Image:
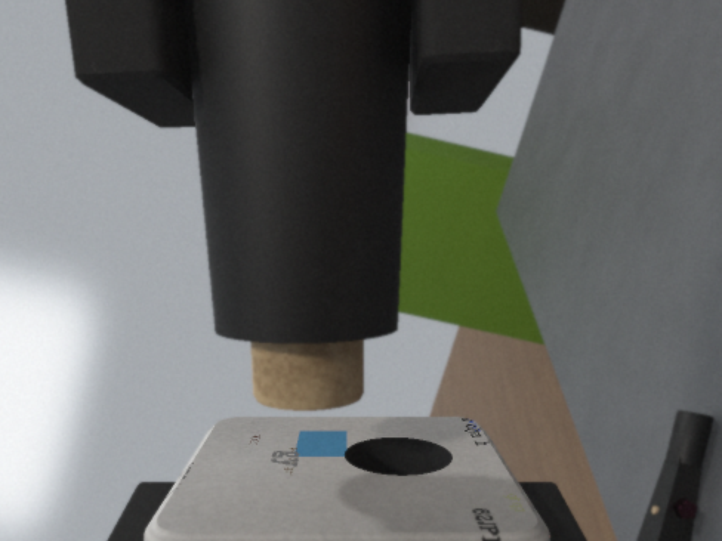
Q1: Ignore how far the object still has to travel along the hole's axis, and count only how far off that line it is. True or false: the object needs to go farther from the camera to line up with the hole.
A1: True
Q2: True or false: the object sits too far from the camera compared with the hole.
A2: False
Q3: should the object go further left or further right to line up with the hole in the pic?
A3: further right
